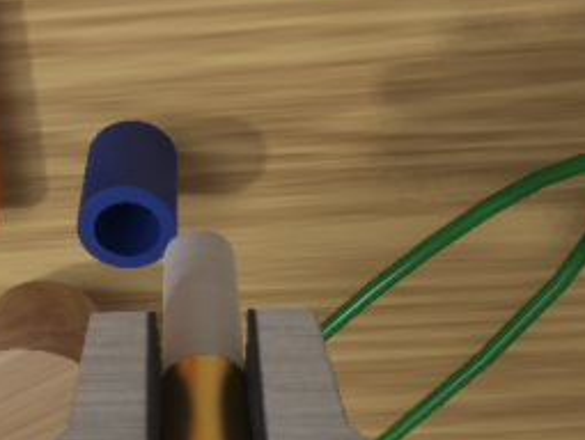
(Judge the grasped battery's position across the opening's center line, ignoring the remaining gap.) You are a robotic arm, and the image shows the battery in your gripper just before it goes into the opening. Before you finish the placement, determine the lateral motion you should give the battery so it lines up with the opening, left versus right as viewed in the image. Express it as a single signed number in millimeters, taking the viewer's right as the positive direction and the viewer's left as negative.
-12.0 mm
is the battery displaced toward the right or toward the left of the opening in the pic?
toward the right
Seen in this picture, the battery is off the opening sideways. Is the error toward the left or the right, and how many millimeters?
Toward the right, 12.0 mm
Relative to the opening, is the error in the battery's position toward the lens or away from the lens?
Toward the lens
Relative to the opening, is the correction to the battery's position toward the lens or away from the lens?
Away from the lens
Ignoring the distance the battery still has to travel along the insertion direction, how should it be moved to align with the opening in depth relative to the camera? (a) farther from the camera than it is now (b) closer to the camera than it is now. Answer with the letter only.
a
